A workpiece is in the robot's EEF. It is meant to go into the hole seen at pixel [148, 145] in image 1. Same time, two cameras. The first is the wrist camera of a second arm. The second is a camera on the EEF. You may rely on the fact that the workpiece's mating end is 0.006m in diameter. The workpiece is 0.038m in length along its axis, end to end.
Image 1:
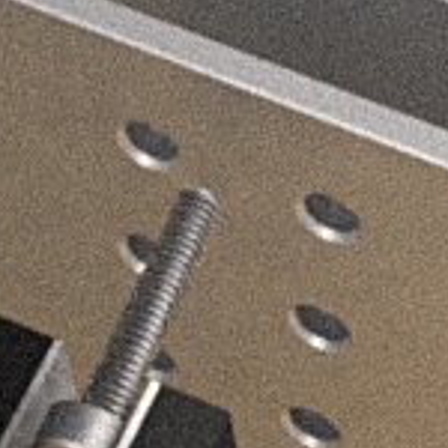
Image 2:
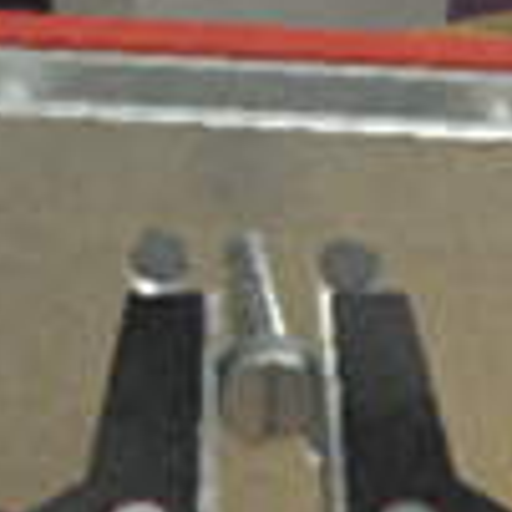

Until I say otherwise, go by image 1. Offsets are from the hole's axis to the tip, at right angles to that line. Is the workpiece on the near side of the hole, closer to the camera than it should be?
Yes
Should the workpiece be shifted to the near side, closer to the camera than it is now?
No
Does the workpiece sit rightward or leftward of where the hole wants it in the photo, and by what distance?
Rightward, 9.0 mm
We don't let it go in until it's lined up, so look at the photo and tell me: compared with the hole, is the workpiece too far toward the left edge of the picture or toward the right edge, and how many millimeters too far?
Toward the right edge, 9.0 mm
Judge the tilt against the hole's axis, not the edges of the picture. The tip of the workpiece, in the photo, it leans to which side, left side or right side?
left
